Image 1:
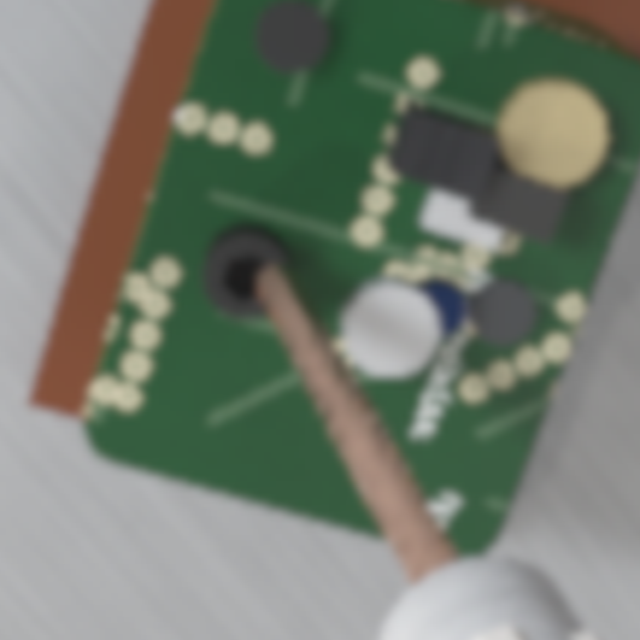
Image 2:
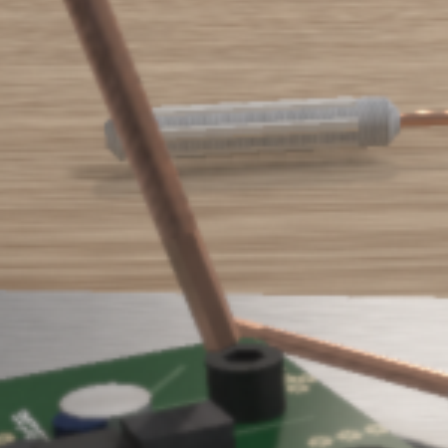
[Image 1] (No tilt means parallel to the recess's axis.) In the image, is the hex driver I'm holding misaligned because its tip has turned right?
No
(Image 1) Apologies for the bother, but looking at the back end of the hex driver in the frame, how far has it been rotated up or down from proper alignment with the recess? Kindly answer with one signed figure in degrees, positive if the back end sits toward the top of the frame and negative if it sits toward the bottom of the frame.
-12°
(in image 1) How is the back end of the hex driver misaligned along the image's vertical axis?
Tilted down
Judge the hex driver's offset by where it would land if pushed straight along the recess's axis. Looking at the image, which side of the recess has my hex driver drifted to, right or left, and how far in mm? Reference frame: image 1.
Right, 2.2 mm
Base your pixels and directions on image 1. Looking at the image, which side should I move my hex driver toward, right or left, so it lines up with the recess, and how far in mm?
Left, 2.2 mm
